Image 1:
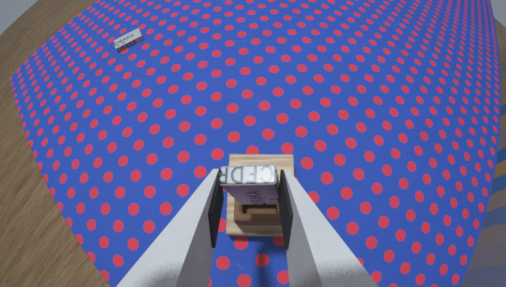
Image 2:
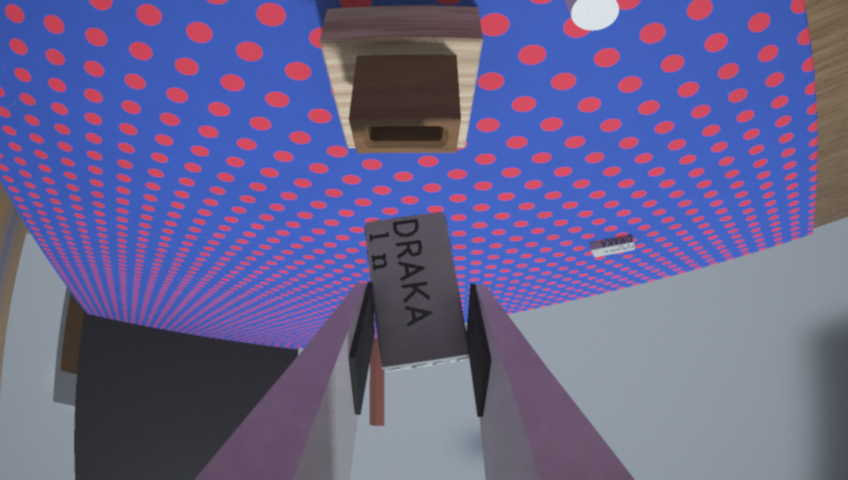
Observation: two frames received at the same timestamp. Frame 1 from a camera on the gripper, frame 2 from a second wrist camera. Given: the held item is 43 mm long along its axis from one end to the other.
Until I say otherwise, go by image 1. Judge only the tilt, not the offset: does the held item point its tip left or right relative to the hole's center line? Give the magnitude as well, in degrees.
8° right

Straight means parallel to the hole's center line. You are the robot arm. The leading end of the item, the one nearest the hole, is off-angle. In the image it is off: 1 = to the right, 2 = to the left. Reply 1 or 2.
1
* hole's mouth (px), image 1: (259, 206)
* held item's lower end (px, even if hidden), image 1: (260, 197)
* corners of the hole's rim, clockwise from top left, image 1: (241, 199), (277, 200), (277, 213), (241, 213)
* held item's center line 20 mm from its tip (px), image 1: (255, 188)
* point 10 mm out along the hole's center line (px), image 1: (260, 204)
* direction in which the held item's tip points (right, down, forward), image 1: [0.15, 0.42, 0.89]
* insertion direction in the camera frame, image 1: [0.01, 0.42, 0.91]
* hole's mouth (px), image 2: (405, 137)
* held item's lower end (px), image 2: (404, 221)
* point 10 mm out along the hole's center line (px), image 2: (404, 163)
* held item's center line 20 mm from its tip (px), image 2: (414, 285)
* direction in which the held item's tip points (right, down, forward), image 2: [-0.15, -0.93, 0.34]
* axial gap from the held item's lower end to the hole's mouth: 30 mm
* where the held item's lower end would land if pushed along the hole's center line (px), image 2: (406, 137)
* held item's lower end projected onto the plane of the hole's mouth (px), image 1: (259, 206)
